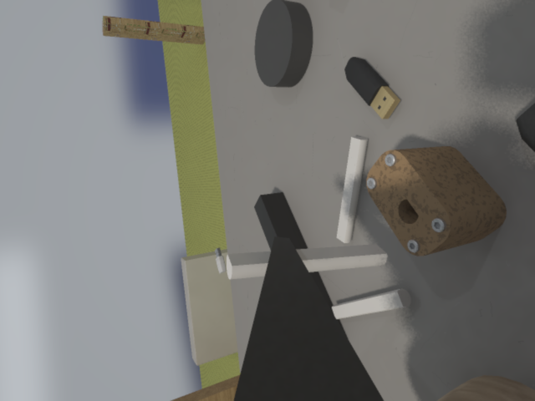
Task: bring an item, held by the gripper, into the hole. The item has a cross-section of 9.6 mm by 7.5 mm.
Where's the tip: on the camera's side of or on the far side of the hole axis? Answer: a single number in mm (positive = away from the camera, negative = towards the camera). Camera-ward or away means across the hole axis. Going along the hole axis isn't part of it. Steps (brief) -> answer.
Tip at [379, 254], hole at [408, 211]
Gap along the axis ≈ 4.1 mm
Pushed straight in, it lands at [386, 252]
Its miss has a component of 31.7 px away from the camera
Scale that way ≈ 1.82 px/mm
Offset = 31.7 / 1.82 = 17.4 mm
So: 17.4

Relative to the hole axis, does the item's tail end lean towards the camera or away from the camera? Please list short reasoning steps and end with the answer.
Tip at [379, 254]
50 mm back along its center line: [270, 262]
If it were straight, that would be at [278, 279]
The difference has a component of 5.8 px away from the camera
At about 1.14 px/mm, that's 5.8 / 1.14 = 5.1 mm
Its tail end leans asin(5.1 / 50) = 6° that way, so its tip points towards the camera
So: Away

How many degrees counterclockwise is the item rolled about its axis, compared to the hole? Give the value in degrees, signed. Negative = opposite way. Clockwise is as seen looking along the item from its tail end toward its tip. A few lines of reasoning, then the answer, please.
Across its tip, its midline runs from [377, 261] to [382, 246]
Matched to the hole, that would run from [375, 258] to [384, 249]
So it's rolled about 29° counterclockwise
So: 29
